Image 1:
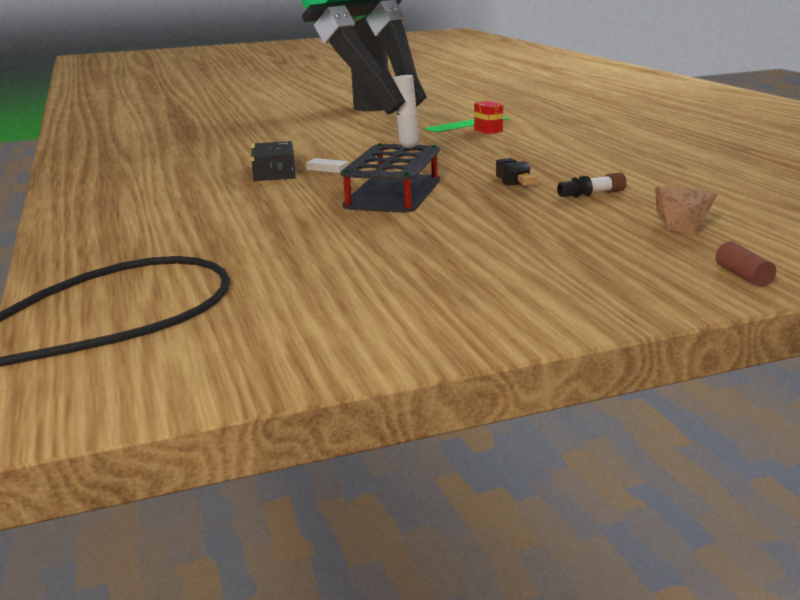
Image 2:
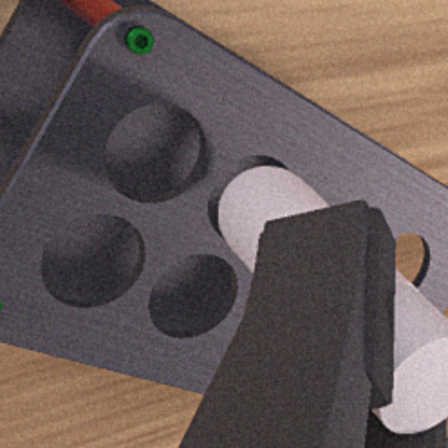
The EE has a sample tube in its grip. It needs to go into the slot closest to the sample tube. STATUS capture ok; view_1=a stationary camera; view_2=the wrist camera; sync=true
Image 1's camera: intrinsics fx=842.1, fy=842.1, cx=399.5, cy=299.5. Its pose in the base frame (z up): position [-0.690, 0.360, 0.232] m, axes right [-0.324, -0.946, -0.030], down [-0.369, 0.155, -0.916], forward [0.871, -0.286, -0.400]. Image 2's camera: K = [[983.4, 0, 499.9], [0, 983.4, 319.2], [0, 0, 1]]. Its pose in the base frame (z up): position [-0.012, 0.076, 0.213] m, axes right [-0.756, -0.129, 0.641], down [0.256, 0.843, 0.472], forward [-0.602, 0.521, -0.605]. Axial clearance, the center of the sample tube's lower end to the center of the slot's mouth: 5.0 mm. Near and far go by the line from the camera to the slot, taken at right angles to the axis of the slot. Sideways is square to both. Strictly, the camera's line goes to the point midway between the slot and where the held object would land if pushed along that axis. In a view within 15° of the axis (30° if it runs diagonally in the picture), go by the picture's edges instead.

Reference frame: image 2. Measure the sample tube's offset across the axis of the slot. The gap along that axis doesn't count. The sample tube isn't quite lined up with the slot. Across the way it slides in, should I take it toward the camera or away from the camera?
away

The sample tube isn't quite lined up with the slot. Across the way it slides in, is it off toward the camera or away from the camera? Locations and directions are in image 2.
toward

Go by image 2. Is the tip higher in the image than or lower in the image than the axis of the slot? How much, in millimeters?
higher, 0.4 mm

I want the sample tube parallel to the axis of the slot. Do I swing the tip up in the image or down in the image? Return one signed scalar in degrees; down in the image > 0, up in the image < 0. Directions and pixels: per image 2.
5

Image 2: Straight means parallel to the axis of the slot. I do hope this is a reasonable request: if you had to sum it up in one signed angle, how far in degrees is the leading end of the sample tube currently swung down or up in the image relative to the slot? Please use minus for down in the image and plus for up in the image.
+5°
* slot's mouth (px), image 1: (407, 155)
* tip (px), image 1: (410, 147)
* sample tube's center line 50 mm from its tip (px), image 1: (403, 82)
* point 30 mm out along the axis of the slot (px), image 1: (405, 116)
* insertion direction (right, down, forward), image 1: [0.03, 0.92, 0.40]
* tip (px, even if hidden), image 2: (247, 193)
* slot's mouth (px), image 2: (252, 200)
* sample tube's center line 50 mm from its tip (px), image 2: (414, 368)
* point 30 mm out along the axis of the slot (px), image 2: (348, 278)
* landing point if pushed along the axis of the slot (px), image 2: (233, 181)
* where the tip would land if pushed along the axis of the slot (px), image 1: (410, 154)

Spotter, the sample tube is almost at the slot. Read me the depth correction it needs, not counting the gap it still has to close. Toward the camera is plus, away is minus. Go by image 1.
+4.6 mm

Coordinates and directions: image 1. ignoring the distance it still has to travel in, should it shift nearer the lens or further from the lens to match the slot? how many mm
nearer the lens, 4.6 mm
